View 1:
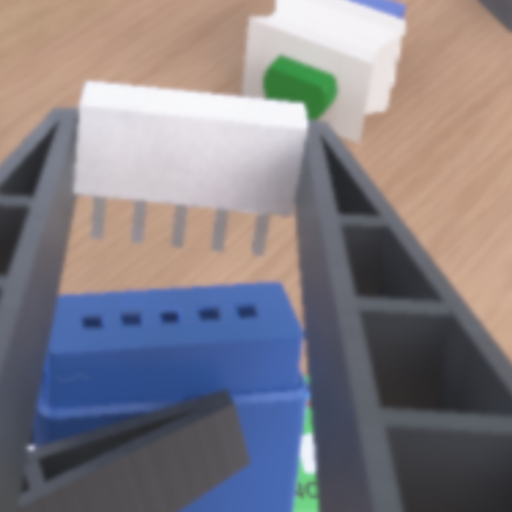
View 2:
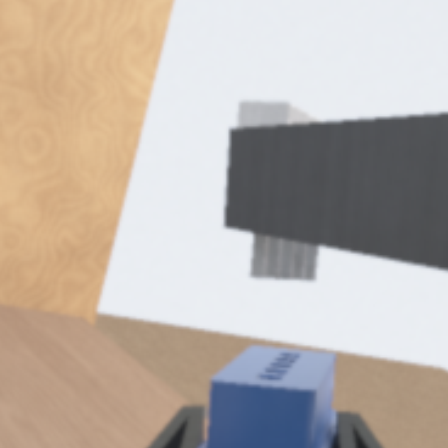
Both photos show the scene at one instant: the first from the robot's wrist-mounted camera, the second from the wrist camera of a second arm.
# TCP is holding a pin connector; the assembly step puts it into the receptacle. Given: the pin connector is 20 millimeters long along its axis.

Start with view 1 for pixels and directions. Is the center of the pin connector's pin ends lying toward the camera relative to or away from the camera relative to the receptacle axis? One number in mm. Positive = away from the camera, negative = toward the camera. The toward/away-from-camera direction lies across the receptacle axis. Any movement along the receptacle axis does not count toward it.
+0.3
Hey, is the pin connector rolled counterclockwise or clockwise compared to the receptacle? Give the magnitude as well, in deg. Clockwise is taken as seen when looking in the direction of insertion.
Clockwise, 12.2 degrees
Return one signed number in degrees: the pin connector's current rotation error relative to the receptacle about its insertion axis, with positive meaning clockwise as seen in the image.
12.2
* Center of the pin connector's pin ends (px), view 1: (177, 243)
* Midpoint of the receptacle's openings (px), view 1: (171, 315)
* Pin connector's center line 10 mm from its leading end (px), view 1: (185, 175)
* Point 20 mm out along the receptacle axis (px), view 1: (177, 183)
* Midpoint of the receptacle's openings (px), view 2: (280, 365)
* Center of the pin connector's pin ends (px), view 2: (285, 279)
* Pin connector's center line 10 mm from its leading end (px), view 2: (292, 199)
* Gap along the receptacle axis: 11.0 mm
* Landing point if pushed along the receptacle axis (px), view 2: (278, 364)
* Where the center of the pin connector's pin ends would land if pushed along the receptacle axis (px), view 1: (173, 314)
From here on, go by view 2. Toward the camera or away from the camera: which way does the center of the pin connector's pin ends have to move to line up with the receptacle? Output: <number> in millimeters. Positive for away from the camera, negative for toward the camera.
-0.4
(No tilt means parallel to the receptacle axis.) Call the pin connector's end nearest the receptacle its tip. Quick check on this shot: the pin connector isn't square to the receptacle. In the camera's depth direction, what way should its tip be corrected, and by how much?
Away from the camera, 3.2°
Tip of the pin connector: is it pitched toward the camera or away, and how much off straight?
Toward, 3.2°
